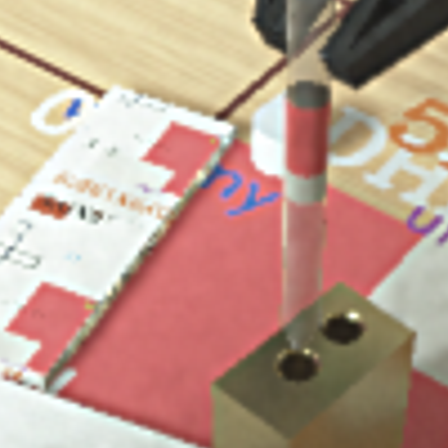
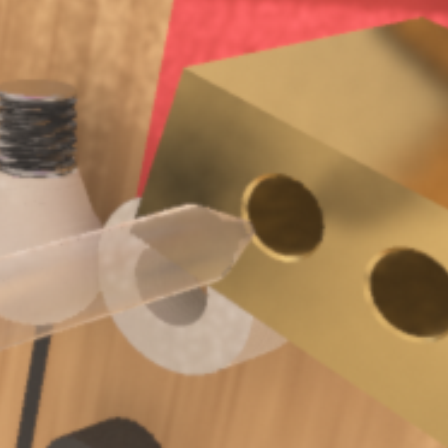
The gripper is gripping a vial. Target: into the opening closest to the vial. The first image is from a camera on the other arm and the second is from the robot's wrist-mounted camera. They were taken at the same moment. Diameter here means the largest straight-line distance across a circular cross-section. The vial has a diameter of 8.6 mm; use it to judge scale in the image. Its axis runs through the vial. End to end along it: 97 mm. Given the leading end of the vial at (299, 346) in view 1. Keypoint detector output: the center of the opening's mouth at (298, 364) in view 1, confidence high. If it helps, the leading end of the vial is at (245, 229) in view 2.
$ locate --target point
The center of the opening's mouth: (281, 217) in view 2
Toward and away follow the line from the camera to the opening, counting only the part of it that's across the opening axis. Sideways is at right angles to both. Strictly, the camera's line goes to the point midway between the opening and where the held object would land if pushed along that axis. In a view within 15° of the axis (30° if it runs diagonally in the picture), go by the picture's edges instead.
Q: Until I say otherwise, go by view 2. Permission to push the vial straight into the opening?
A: Yes. It's lined up and straight, so push it straight in.
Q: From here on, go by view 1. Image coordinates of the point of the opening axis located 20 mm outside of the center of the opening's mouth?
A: (300, 305)
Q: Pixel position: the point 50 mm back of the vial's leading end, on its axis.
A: (305, 183)
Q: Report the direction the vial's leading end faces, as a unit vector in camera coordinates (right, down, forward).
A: [-0.05, 0.65, 0.76]
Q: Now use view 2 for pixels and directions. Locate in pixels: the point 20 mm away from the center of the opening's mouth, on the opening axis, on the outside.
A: (160, 253)
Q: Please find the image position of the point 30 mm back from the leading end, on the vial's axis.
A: (50, 287)
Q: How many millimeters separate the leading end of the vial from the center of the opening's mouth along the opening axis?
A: 6.3 mm
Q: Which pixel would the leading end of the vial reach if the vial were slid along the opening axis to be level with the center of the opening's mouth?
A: (282, 218)
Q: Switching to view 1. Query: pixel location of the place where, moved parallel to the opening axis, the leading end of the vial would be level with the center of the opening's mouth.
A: (298, 364)
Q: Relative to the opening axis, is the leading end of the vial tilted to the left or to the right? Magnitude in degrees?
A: 0 degrees
